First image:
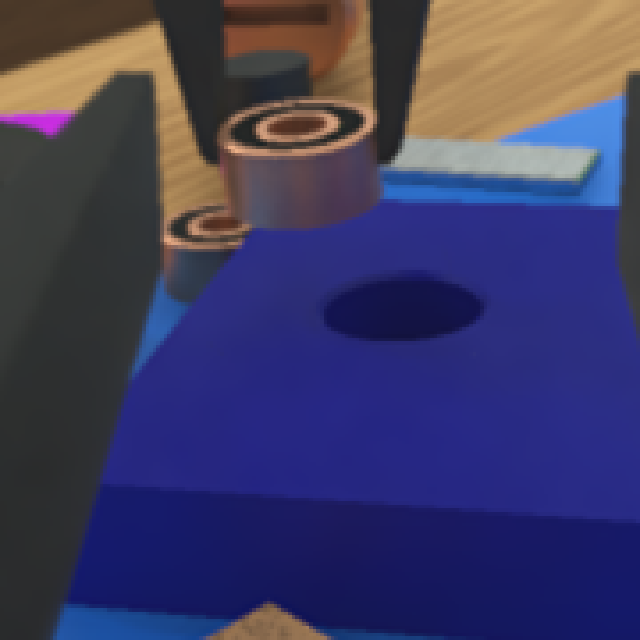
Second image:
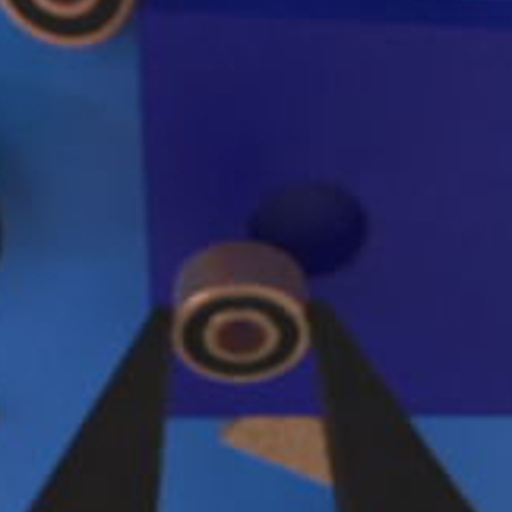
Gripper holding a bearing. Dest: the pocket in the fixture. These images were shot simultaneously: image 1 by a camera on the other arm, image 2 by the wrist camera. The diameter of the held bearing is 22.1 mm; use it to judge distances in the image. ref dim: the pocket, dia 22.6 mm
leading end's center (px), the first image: [304, 197]
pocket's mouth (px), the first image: [402, 304]
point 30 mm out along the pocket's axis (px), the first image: [391, 100]
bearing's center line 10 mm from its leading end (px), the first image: [297, 130]
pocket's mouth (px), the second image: [308, 236]
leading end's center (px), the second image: [240, 291]
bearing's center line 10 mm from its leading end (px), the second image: [240, 334]
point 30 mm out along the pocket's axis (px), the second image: [326, 351]
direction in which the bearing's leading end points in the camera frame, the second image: [-0.05, -0.64, 0.77]
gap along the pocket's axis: 15.7 mm
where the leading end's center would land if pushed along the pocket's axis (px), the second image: [238, 236]
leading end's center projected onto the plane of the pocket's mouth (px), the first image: [312, 301]

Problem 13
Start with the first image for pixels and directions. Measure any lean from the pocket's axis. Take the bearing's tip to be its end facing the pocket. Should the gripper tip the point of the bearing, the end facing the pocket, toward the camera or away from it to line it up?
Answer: Toward the camera

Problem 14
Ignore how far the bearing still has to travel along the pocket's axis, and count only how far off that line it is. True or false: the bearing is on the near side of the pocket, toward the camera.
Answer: False

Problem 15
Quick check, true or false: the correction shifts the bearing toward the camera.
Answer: True

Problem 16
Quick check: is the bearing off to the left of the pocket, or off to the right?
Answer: It's off to the left.

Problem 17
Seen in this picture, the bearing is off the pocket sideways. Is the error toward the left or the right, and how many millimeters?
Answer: Toward the left, 12.7 mm

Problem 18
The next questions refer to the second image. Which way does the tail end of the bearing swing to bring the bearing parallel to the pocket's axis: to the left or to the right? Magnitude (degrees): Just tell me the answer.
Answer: 1° right
